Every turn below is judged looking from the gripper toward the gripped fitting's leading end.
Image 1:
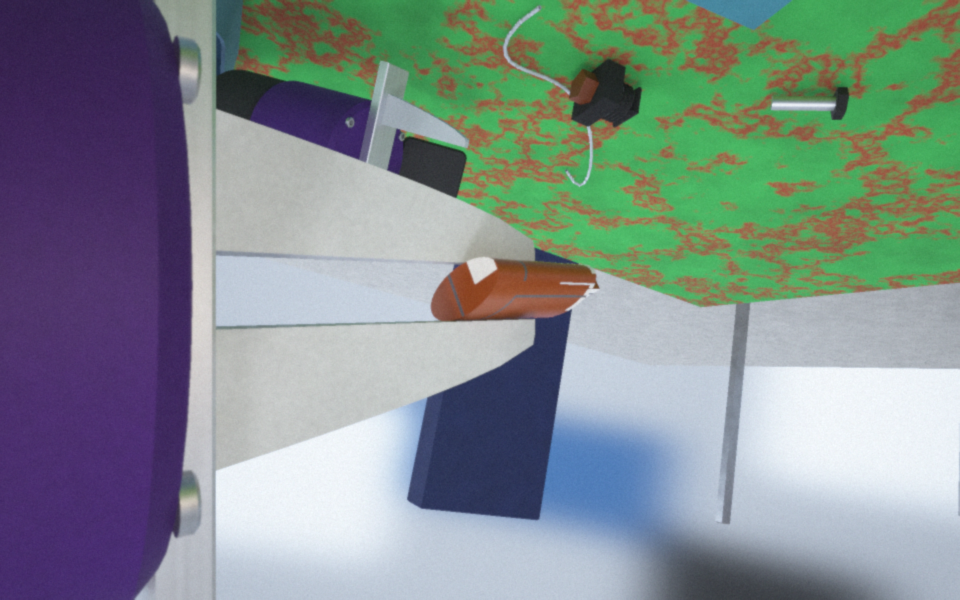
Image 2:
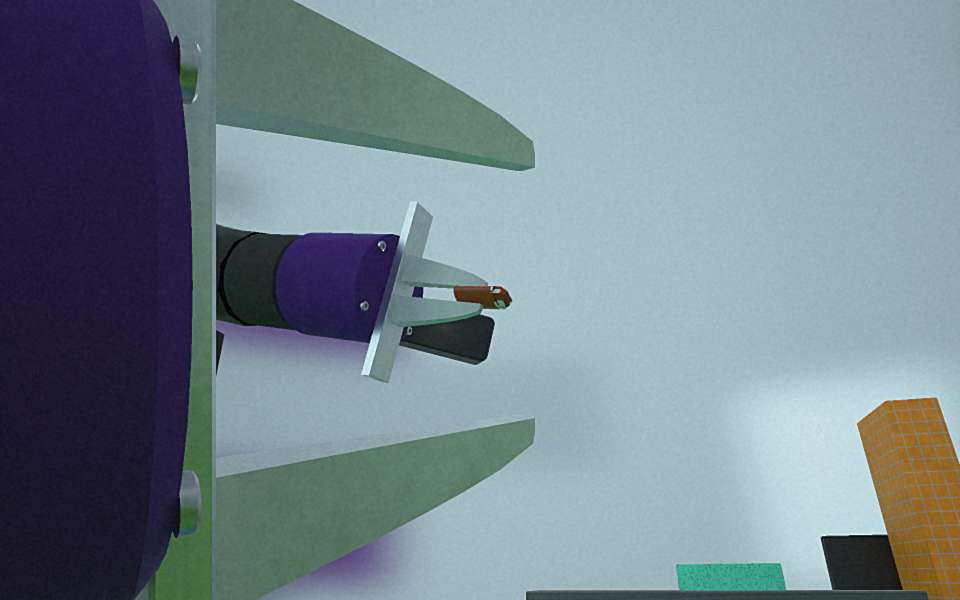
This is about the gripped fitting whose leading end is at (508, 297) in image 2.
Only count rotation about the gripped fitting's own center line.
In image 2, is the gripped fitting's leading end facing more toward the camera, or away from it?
Toward

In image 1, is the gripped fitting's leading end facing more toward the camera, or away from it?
Away

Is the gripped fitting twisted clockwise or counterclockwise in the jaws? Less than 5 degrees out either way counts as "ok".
Counterclockwise

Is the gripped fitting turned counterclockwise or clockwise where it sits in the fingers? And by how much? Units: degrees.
Counterclockwise, 27 degrees
